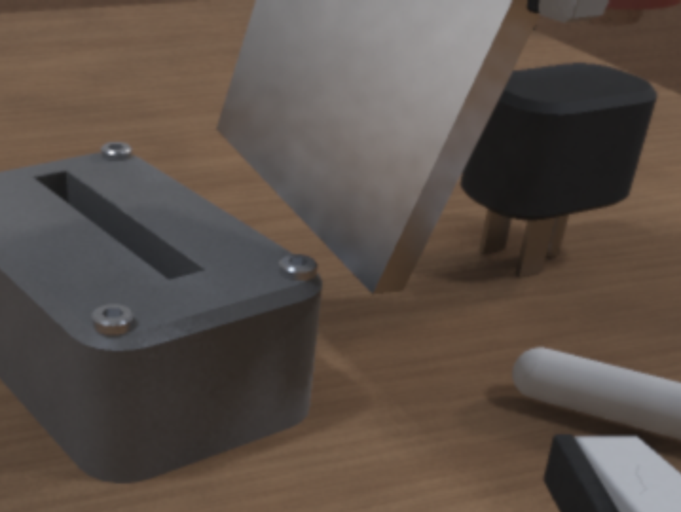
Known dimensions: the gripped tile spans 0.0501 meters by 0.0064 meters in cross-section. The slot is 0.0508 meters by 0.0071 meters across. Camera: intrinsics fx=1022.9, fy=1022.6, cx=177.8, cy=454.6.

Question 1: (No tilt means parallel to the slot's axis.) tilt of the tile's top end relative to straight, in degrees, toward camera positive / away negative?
+6°

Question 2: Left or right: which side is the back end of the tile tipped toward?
Right

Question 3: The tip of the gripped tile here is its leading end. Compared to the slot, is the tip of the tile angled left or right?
Left.

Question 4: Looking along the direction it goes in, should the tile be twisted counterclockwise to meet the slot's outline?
Yes.

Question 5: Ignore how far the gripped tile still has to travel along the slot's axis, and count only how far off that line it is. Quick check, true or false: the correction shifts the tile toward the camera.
False

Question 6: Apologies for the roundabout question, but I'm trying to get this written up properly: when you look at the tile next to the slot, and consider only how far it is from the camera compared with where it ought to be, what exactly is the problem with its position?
It's too close to the camera

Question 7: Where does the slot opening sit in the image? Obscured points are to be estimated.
(112,218)

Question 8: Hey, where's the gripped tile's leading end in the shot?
(302,205)

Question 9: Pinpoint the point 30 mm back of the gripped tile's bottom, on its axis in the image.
(370,32)

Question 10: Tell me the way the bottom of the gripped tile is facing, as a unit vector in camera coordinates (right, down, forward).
[-0.26, 0.71, 0.66]

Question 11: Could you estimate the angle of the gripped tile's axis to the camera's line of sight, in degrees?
64°

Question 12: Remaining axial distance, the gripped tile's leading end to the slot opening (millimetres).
6.0 mm

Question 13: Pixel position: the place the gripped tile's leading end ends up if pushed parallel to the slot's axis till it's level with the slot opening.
(299,238)

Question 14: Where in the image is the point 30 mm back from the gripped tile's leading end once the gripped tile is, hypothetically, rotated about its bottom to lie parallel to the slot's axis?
(319,18)

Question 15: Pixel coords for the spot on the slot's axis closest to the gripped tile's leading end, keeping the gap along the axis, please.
(111,186)
